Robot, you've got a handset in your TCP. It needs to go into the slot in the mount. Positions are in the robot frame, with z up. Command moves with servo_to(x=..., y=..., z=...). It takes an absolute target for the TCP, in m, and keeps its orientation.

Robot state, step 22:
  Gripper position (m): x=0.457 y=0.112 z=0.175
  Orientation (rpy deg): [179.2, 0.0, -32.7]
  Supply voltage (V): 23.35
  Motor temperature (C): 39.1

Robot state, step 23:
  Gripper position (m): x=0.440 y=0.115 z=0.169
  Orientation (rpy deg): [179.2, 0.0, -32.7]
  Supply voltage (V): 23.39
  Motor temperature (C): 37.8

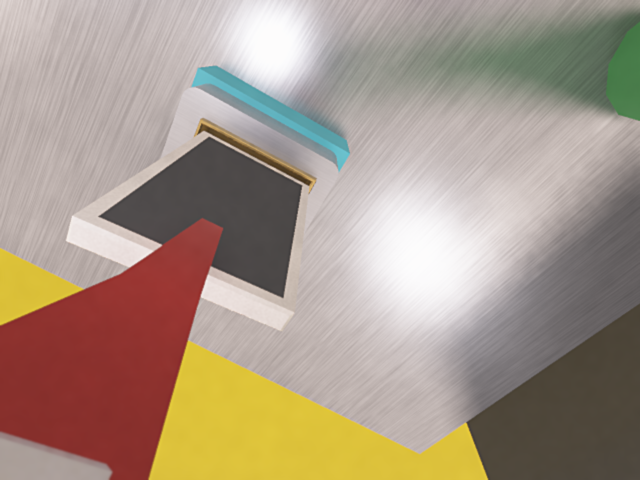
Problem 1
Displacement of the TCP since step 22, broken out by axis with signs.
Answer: x=-0.017 y=0.003 z=-0.006
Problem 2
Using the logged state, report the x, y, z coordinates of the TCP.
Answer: x=0.440 y=0.115 z=0.169
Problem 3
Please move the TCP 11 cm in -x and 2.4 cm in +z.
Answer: servo_to(x=0.330, y=0.115, z=0.193)
